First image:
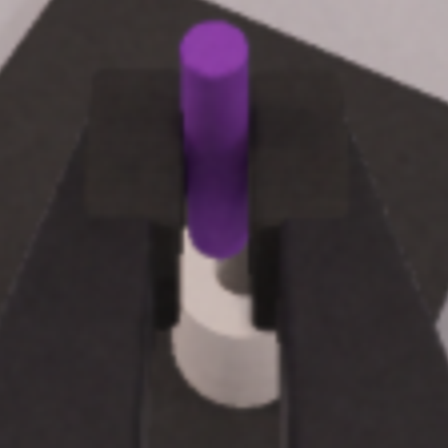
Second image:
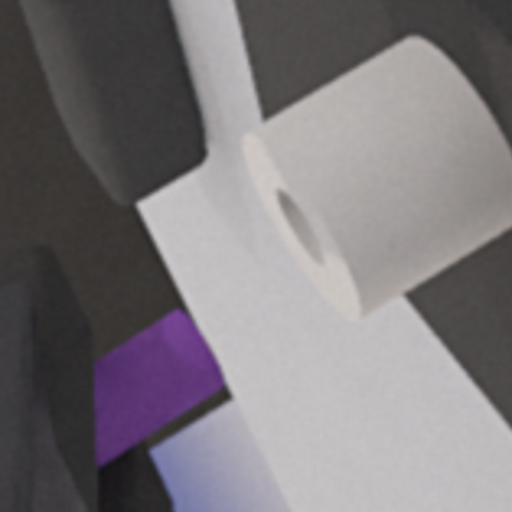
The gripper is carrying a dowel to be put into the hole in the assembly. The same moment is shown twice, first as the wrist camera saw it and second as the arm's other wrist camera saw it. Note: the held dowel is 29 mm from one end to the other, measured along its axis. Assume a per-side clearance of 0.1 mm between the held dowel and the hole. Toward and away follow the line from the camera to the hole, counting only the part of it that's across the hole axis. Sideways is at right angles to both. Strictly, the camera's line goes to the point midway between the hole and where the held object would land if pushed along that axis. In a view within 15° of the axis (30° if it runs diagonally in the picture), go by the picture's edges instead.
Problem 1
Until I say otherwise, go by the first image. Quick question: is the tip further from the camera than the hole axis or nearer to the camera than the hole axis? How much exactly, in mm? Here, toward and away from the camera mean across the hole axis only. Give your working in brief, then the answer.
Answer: The first image: tip at (218, 232), hole at (243, 268)
The second image: tip at (203, 346), hole at (300, 226)
Let g be the gap along the axis, d the offset away from the first image's camera, and s the offset to the right in the first image
s ≈ -2.5 mm
In the first image it looks 3.0 mm out along the axis: 0.51 g + 0.86 d + 0.01 s = 3.0
In the second image it looks 9.8 mm out along the axis: 0.98 g + 0.18 d - 0.11 s = 9.8
Solving: g = 10.2 mm, d = -2.5 mm
Answer: 2.5 mm nearer
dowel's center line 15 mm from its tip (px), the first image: (216, 143)
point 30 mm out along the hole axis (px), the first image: (247, 87)
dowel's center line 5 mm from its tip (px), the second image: (141, 386)
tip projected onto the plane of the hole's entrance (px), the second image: (328, 269)
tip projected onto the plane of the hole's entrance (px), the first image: (217, 289)
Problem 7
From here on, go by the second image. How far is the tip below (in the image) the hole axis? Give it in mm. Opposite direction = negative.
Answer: 3.4
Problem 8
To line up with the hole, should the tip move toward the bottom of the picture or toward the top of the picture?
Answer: up
